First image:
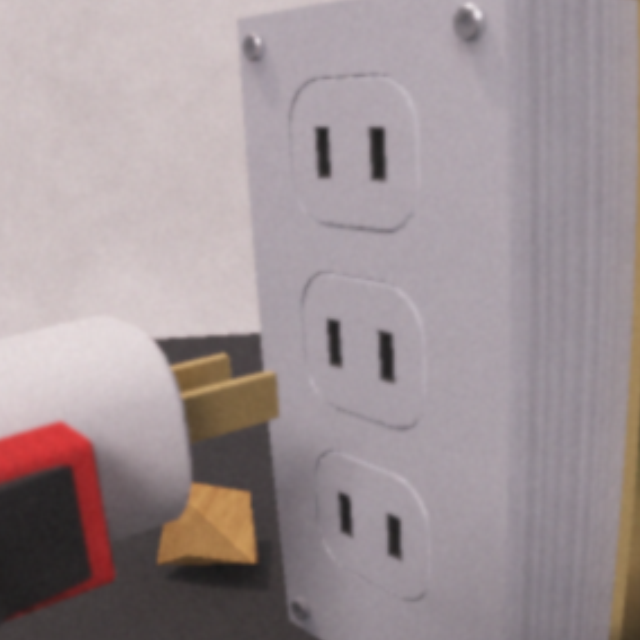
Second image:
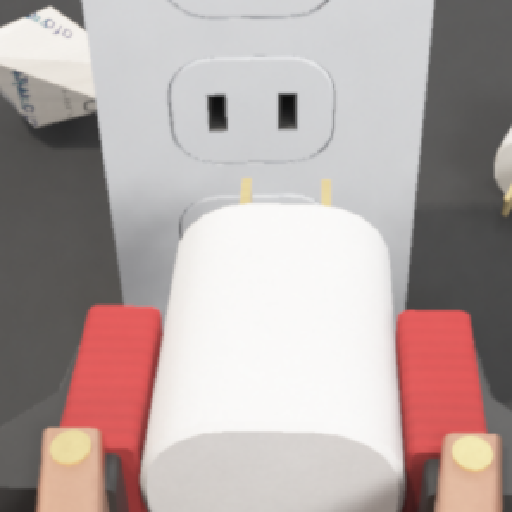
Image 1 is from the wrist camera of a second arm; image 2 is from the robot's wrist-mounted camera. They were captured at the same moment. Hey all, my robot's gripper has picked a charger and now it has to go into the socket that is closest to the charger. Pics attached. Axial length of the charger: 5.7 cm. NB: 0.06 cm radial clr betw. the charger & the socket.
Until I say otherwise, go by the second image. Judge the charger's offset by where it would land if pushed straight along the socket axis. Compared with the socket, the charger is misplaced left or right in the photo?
Right
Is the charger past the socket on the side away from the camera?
No
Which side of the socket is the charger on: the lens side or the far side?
the lens side
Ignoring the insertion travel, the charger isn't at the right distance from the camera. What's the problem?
It's too close to the camera.
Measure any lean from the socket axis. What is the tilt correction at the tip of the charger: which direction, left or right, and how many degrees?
Left, 3°
